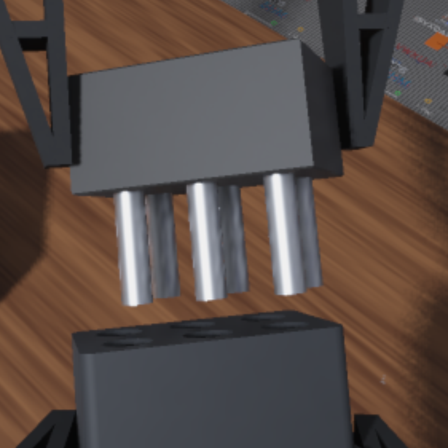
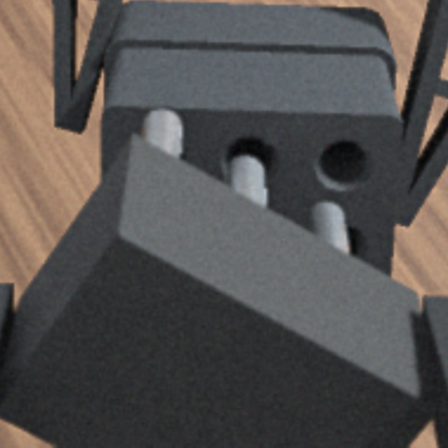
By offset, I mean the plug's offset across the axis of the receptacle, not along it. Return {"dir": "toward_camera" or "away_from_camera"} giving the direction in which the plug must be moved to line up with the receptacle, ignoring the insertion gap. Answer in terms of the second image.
{"dir": "away_from_camera"}
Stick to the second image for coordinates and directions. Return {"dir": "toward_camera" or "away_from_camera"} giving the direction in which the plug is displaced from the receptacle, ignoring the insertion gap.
{"dir": "toward_camera"}
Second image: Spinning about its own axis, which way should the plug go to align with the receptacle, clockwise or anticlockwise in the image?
It should go anticlockwise.
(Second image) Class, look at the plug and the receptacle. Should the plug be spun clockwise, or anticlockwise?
anticlockwise
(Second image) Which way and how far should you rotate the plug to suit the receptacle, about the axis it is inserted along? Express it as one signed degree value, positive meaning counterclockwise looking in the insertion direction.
+31°
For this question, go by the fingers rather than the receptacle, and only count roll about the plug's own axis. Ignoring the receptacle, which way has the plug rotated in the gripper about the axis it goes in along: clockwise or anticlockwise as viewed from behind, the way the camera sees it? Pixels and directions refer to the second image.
clockwise
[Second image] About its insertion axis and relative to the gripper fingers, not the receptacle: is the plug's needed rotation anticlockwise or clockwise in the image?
anticlockwise
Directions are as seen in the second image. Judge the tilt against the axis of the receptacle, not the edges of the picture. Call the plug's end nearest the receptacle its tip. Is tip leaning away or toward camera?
toward
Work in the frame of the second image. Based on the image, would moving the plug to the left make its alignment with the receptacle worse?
Yes
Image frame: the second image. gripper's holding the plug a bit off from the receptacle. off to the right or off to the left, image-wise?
to the left
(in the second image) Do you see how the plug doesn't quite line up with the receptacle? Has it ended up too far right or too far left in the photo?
It's ended up too far left.
